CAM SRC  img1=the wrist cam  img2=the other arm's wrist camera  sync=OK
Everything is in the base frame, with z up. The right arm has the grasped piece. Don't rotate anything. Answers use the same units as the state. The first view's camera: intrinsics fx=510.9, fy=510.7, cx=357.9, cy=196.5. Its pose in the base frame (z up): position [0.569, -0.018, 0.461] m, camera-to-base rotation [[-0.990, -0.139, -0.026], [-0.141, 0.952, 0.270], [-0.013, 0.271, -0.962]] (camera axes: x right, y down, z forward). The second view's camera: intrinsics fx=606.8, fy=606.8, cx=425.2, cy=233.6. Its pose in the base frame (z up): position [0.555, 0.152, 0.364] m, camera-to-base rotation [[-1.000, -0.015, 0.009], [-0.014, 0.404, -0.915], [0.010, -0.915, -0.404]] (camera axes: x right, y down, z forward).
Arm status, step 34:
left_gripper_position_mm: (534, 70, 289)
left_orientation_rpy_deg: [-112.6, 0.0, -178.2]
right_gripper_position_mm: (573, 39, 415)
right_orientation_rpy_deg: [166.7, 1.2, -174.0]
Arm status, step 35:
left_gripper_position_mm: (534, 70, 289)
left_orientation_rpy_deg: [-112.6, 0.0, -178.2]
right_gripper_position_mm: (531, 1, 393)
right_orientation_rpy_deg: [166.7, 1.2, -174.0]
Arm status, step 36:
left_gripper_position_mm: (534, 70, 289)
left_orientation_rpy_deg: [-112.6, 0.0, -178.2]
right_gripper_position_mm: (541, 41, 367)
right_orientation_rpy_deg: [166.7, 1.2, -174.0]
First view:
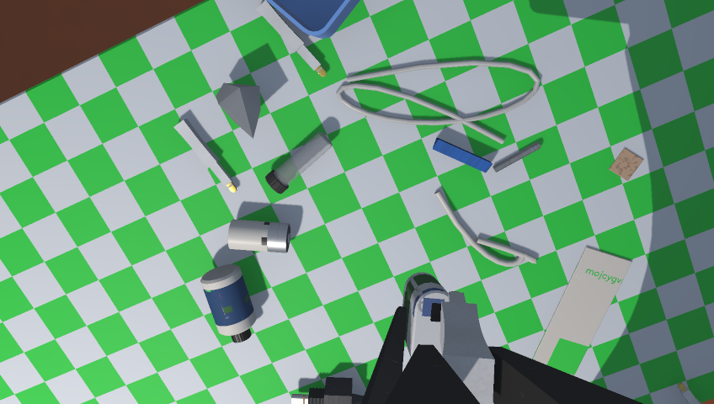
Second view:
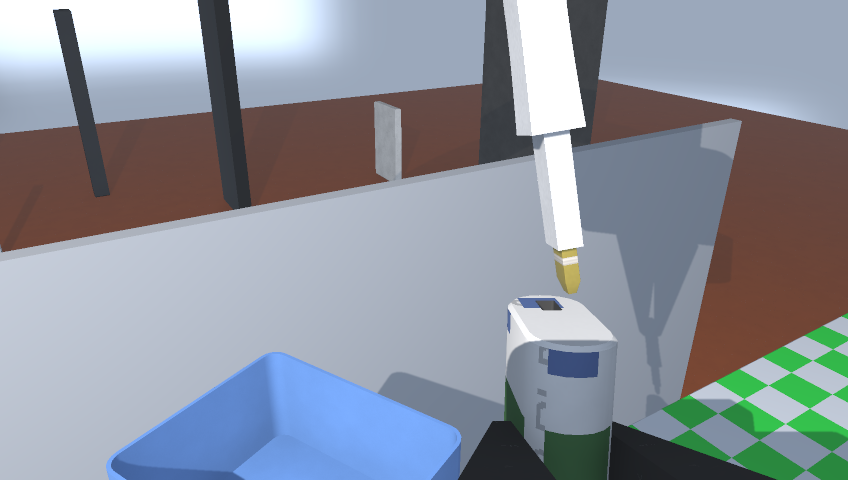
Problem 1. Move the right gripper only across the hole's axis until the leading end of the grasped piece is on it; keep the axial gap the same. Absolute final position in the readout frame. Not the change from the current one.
(546, 47, 368)
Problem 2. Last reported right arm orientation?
[166.7, 1.2, -174.0]
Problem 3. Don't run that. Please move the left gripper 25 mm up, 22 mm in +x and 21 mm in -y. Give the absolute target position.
(556, 49, 314)
